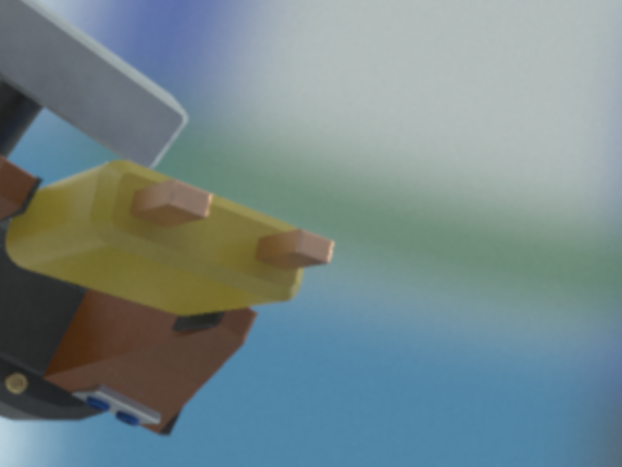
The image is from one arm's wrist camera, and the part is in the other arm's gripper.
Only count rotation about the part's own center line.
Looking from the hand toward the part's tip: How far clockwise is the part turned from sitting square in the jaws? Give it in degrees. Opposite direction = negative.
14

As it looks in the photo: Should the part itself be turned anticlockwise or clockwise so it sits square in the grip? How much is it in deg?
14° clockwise
